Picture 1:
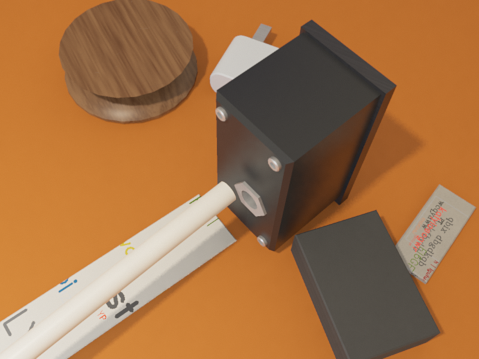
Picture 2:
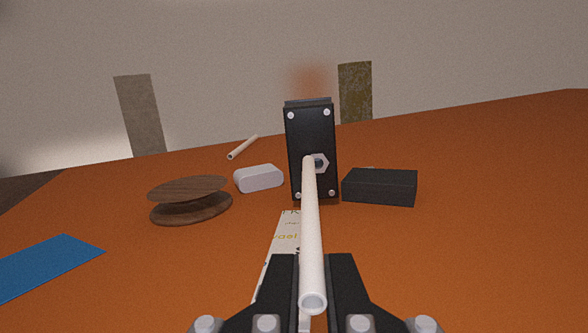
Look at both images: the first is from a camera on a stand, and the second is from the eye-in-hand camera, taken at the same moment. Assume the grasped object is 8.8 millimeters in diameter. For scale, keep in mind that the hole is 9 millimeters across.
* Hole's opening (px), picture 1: [249, 200]
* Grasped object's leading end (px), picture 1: [228, 190]
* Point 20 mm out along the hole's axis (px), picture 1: [209, 231]
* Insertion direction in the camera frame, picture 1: [0.75, -0.57, 0.35]
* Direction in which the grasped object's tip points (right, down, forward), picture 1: [0.75, -0.59, 0.31]
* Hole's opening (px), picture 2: [317, 163]
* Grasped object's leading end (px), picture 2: [308, 160]
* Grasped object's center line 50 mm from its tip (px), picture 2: [309, 187]
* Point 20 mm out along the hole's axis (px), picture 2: [318, 171]
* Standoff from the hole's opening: 5 mm
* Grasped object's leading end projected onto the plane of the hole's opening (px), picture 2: [308, 159]
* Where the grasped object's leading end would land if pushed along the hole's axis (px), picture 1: [238, 183]

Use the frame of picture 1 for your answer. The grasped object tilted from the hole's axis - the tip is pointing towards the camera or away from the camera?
Towards

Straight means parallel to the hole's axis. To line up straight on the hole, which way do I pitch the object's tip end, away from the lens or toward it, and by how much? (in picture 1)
Away from the lens, 2°

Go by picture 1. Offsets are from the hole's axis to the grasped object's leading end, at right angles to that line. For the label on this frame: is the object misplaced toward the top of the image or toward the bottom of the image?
Top

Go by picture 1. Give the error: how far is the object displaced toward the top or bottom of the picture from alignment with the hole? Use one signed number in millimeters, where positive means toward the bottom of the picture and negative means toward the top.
-8 mm

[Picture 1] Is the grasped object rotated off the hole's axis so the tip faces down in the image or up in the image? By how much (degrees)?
Up, 1°

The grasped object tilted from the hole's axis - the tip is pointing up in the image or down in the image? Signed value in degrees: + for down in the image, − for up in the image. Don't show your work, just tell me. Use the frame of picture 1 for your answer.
-1
